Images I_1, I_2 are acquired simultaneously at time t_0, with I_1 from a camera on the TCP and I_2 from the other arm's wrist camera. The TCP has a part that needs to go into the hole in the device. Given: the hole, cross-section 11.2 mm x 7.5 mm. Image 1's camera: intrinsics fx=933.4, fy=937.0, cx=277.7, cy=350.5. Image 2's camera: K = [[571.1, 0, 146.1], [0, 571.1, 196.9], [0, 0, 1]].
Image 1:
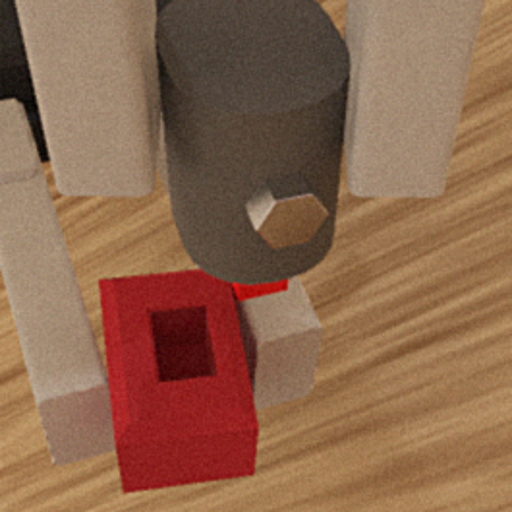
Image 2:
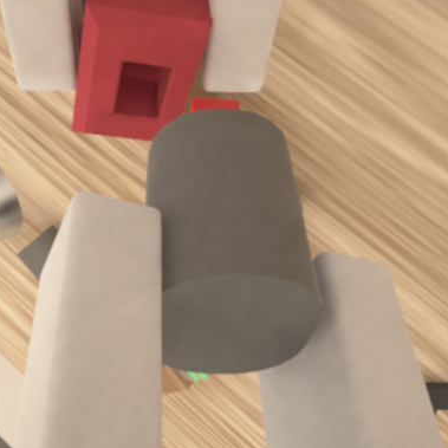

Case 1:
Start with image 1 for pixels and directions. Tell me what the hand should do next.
Swing the part's rear end 2.5° right and 4.5° toward the camera, pivoting on its leading end. Roll it 7.2° clockwise, as seen from its rear end. Shift the part 8.7 mm left and 5.5 mm toward the camera. Then guide it straight in.

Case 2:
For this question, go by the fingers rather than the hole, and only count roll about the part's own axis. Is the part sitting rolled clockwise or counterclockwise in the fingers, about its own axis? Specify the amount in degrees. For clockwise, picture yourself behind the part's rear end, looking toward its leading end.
16.9° counterclockwise

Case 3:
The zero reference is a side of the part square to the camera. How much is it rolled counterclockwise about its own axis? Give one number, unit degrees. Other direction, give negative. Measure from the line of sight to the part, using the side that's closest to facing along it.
16.8
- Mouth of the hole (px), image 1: (183, 341)
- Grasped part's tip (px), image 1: (251, 268)
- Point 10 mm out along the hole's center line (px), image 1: (181, 295)
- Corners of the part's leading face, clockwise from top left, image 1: (218, 247), (263, 237), (286, 290), (239, 301)
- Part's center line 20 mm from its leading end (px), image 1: (251, 145)
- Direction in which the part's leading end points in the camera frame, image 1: [-0.02, 0.61, 0.79]
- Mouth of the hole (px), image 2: (141, 93)
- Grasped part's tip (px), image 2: (210, 124)
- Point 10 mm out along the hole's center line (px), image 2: (141, 141)
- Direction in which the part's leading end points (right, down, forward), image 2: [0.01, -0.76, 0.65]
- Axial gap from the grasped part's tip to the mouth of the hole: 8.7 mm
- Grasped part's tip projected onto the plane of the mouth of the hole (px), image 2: (206, 82)
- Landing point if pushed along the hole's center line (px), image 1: (248, 308)

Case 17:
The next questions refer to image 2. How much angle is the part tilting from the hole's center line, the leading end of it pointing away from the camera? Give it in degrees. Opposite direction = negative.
5.2

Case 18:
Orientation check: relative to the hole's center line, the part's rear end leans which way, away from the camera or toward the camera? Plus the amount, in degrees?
5.2° toward
